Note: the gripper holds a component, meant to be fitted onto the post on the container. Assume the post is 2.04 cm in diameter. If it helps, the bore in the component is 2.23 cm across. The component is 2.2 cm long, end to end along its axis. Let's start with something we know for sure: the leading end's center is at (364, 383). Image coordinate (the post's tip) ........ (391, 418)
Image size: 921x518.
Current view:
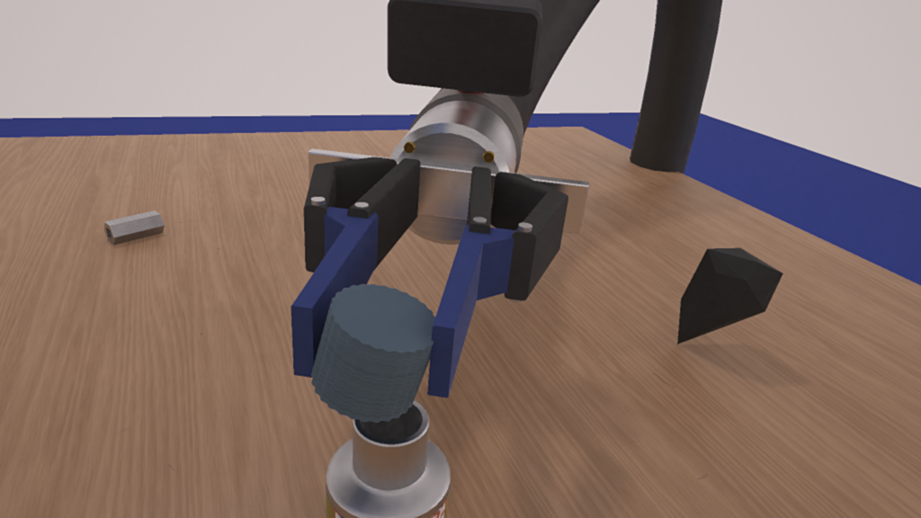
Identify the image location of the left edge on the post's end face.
(354, 418)
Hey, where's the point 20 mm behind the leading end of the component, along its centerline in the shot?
(384, 323)
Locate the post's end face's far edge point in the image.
(391, 395)
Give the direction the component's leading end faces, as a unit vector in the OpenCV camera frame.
[-0.32, 0.84, 0.44]
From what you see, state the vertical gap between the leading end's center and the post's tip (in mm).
9.9 mm
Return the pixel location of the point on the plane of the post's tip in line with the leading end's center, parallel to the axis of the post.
(363, 412)
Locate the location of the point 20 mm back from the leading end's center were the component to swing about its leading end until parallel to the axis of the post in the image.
(365, 318)
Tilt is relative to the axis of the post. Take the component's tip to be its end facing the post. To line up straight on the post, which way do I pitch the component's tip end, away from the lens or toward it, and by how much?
Toward the lens, 3°
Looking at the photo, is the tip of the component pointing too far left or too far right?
It's pointing too far left.
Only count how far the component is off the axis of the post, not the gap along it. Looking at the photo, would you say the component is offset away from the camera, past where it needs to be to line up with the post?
Yes
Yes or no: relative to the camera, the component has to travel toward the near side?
Yes
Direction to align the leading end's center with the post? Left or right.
Right
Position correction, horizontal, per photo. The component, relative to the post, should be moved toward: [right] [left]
Right
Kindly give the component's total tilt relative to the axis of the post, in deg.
14°
